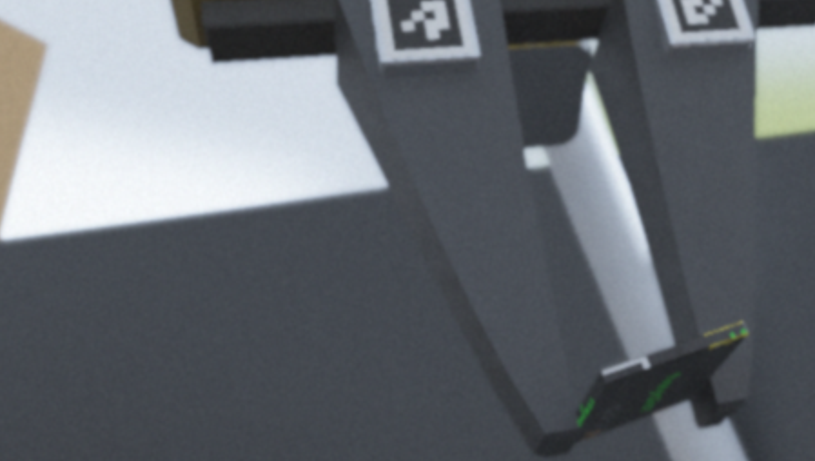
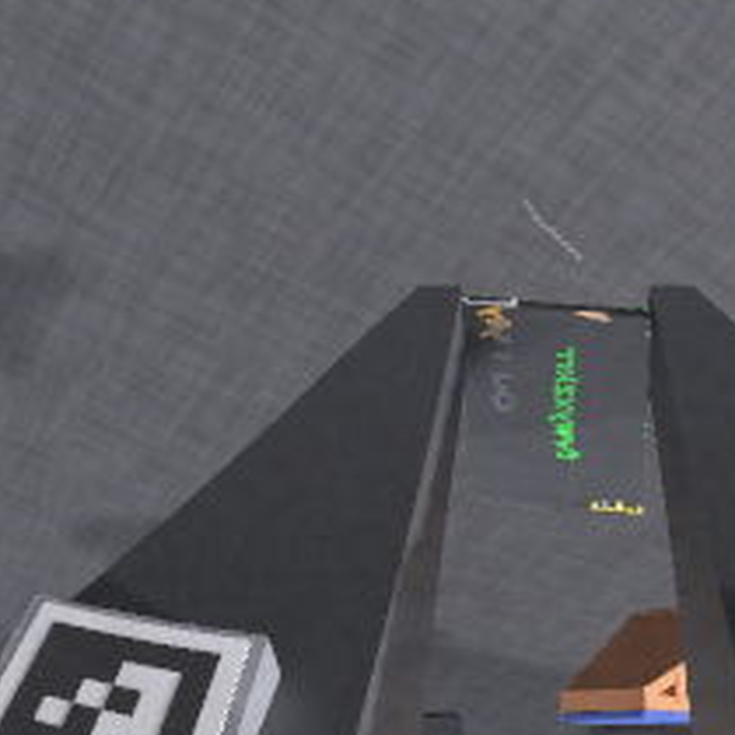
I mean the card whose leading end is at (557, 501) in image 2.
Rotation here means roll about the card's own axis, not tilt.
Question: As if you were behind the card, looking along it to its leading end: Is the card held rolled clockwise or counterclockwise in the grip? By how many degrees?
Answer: 10° clockwise
